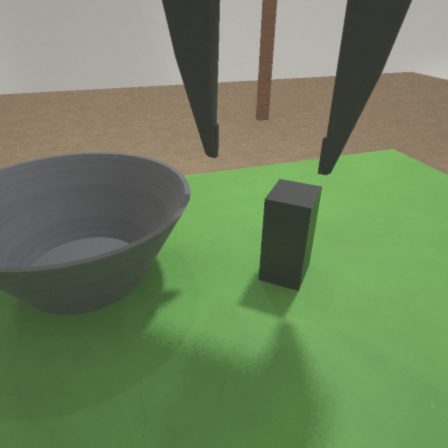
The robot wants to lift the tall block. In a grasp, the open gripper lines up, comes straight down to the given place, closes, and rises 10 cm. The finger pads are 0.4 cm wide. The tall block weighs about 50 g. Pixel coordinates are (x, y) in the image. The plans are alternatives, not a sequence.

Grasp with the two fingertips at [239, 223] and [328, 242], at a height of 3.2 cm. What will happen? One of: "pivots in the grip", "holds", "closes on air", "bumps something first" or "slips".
holds

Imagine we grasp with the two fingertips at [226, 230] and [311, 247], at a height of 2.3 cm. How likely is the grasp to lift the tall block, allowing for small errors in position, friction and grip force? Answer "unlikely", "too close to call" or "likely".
too close to call

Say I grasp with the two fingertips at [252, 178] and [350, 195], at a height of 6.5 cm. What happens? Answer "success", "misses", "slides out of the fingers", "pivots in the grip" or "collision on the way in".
misses

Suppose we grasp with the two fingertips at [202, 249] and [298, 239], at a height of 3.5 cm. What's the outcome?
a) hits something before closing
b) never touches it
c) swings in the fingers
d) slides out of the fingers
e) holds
a

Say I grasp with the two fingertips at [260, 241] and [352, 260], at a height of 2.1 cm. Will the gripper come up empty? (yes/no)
no

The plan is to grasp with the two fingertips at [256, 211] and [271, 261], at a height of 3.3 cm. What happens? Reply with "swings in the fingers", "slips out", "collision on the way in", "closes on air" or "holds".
slips out

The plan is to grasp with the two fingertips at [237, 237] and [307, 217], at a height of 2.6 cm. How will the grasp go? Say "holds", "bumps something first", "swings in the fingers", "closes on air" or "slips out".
slips out

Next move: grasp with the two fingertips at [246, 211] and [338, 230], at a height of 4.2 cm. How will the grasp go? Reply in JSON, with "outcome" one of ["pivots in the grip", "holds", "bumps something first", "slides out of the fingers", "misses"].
{"outcome": "holds"}

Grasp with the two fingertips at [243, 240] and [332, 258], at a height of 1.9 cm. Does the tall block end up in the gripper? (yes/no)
yes

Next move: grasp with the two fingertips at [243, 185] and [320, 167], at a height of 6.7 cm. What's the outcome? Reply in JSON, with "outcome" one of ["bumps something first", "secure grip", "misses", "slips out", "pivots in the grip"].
{"outcome": "misses"}
